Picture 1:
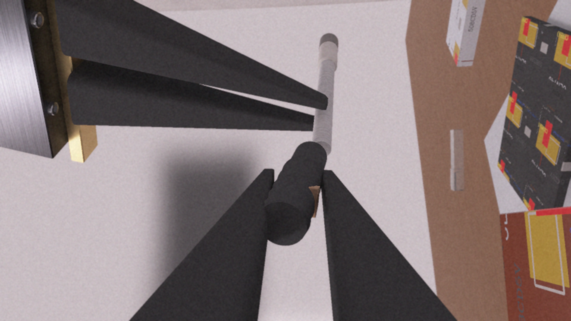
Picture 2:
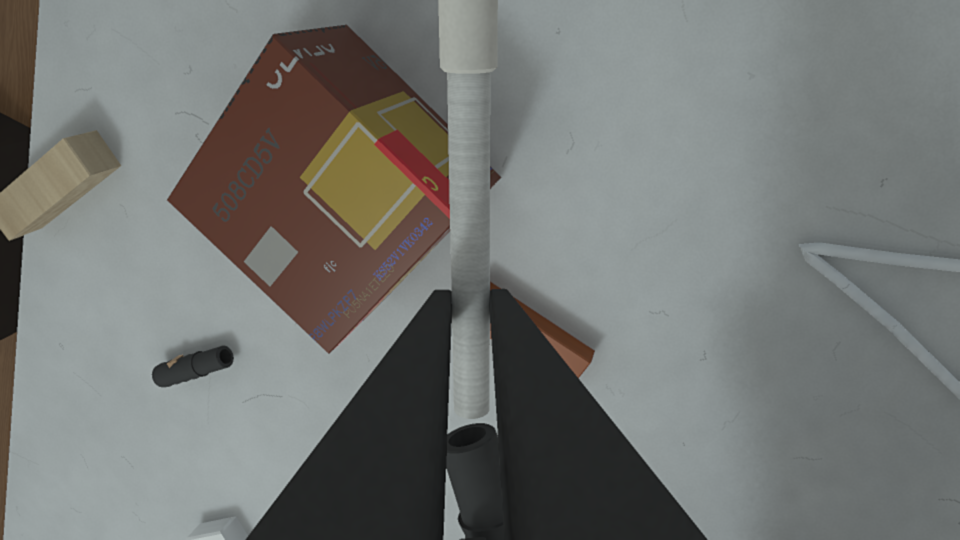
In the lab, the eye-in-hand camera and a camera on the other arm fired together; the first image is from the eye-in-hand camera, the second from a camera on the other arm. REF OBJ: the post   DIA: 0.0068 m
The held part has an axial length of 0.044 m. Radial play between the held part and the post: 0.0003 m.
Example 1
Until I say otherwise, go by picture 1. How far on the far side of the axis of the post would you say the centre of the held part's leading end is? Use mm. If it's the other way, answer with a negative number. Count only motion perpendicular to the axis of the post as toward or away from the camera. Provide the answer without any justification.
0.3

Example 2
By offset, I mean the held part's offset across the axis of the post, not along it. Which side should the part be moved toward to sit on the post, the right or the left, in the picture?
right

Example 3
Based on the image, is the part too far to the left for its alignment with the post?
Yes
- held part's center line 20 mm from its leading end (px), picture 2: (494, 528)
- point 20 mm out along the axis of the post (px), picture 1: (318, 189)
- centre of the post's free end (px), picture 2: (471, 408)

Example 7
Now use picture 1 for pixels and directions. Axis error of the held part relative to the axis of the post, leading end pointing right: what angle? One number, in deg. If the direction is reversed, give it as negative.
6

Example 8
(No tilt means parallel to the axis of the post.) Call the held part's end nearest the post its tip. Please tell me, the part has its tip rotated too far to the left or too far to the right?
Too far to the right.
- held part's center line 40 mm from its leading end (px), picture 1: (285, 215)

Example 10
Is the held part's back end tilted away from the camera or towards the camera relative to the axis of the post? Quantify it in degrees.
towards, 16°

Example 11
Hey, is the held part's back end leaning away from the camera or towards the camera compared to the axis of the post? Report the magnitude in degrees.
towards, 16°
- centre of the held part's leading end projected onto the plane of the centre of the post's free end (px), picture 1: (311, 149)
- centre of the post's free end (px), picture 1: (321, 149)
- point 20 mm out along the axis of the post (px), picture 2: (472, 493)
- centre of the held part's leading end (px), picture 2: (467, 436)
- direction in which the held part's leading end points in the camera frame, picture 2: [-0.26, -0.94, -0.21]
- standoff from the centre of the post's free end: 4.0 mm
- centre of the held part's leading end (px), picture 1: (310, 156)
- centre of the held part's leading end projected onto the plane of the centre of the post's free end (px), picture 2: (467, 418)
